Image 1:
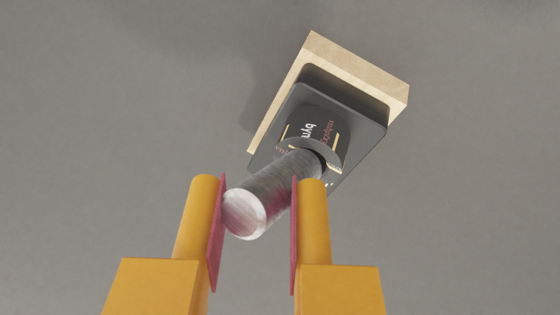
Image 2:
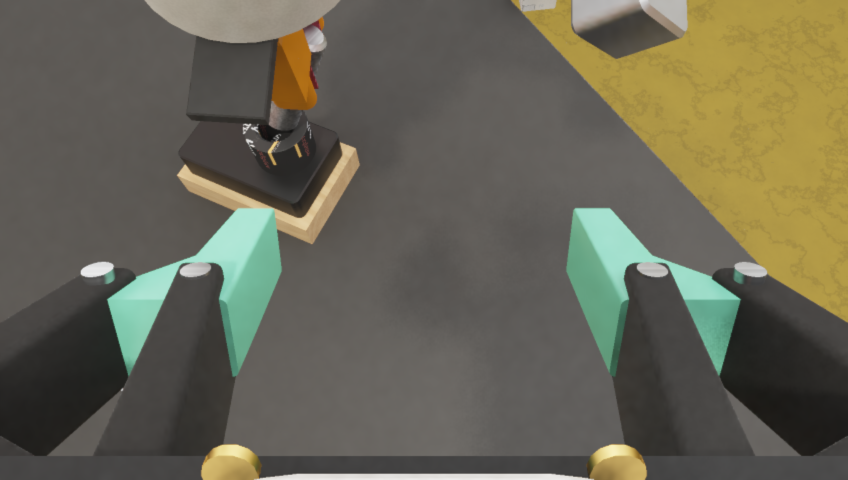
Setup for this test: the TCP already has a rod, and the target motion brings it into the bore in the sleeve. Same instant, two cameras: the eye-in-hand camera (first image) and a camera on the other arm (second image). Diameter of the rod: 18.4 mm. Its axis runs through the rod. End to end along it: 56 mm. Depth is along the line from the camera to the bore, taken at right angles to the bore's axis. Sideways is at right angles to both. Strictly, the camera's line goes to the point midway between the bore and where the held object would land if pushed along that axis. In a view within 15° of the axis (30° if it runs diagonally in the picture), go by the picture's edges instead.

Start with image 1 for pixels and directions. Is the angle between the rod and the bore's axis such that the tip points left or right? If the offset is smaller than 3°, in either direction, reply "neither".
right
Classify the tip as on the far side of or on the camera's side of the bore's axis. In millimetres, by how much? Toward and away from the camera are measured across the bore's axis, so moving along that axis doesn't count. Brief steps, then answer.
Image 1: tip at (304, 166), bore at (306, 164)
Image 2: tip at (279, 119), bore at (275, 125)
Let g be the gap along the axis, d the offset away from image 1's camera, and s the offset to the right in image 1
s ≈ -0.6 mm
In image 1 it looks 1.2 mm out along the axis: 0.74 g + 0.67 d = 1.2
In image 2 it looks 3.1 mm across the axis (right is positive): -0.8 d - 0.61 s = 3.1
Solving: g = 4.7 mm, d = -3.4 mm
=> 3.4 mm to the camera's side
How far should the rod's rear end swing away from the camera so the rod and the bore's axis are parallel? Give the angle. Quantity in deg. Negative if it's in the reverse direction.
23
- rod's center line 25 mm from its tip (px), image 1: (279, 185)
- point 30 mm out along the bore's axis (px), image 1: (288, 215)
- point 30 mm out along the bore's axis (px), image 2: (259, 87)
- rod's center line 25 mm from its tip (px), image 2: (291, 83)
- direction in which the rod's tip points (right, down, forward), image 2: [-0.40, 0.54, 0.74]
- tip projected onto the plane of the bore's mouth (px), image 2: (282, 125)
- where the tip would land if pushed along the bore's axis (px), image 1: (306, 159)
